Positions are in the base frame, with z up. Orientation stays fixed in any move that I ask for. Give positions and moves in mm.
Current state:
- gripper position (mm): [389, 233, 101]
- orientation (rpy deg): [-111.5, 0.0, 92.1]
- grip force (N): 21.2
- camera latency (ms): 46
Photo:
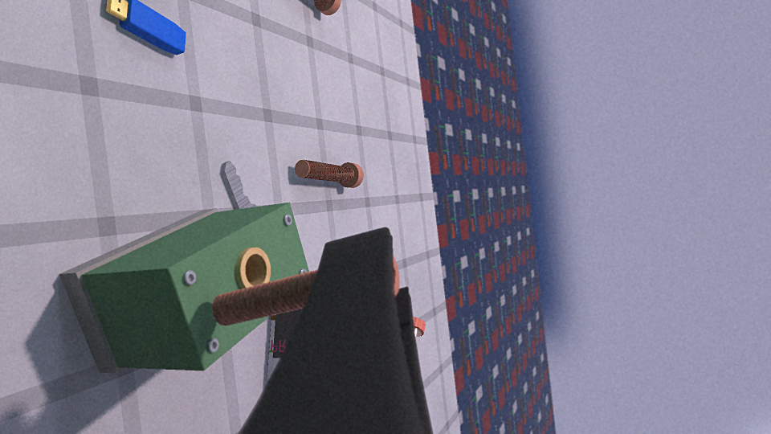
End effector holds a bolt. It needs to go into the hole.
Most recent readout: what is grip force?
21.2 N
